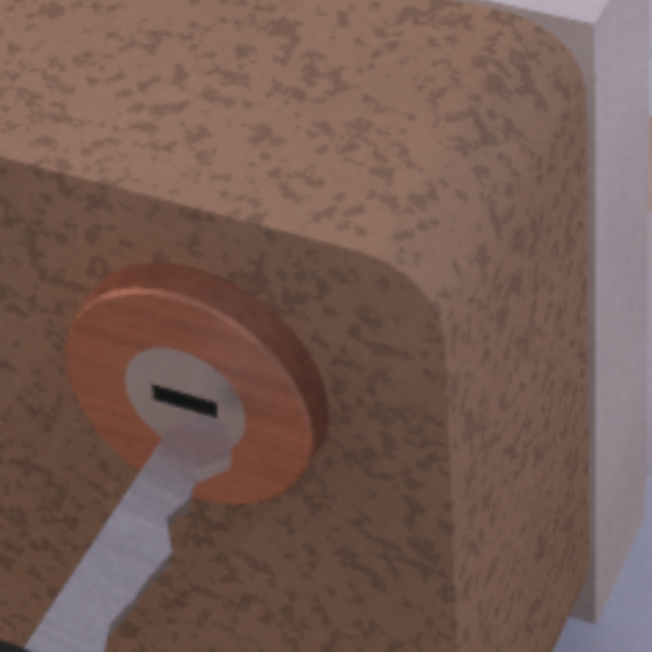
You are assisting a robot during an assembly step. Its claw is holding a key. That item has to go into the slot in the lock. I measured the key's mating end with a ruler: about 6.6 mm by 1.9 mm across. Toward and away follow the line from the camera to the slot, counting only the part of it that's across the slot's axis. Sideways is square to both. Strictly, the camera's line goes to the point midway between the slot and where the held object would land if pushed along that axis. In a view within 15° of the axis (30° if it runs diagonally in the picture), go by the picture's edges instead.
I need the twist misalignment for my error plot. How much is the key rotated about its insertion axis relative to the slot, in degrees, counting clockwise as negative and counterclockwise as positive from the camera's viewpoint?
-11°

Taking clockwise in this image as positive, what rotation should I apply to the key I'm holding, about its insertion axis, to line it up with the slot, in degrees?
-11°

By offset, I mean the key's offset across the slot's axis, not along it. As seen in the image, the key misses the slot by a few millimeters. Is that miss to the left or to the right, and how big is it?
To the right, 3.6 mm

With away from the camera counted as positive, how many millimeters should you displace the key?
2.1 mm

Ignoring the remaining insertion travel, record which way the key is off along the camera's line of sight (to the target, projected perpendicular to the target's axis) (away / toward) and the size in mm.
Toward, 2.1 mm
